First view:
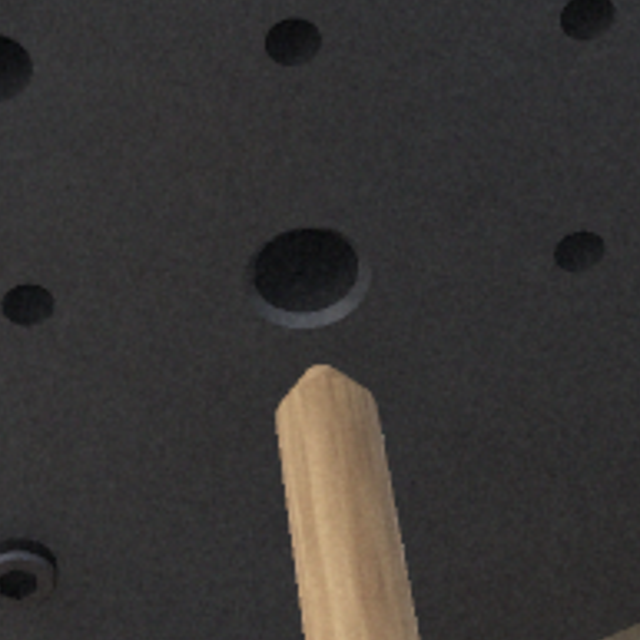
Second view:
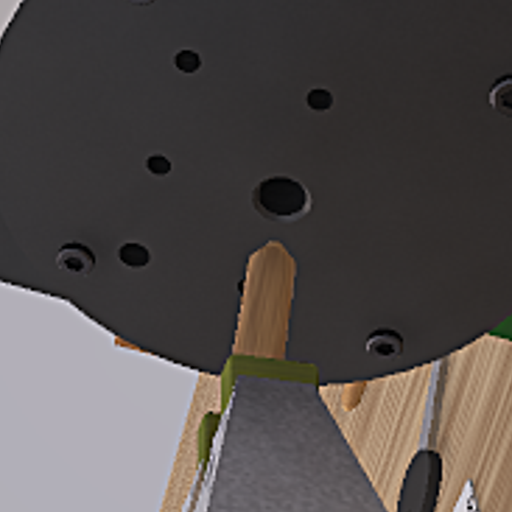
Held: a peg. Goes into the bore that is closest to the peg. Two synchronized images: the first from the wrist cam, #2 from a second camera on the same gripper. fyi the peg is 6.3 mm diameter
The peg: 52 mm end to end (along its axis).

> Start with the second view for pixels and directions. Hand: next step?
It's lined up and straight, so push it straight in.
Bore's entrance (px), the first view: (307, 278)
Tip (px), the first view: (320, 377)
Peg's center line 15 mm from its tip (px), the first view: (347, 544)
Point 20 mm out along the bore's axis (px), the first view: (341, 484)
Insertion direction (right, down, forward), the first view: [-0.14, -0.64, 0.76]
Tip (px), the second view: (274, 247)
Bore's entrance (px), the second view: (281, 199)
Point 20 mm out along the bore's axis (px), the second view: (267, 297)
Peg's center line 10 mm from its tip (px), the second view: (267, 298)
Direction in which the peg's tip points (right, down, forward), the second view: [0.10, -0.66, 0.75]
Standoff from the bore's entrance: 10 mm
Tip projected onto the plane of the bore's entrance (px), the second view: (281, 200)
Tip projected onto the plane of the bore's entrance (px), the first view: (304, 279)
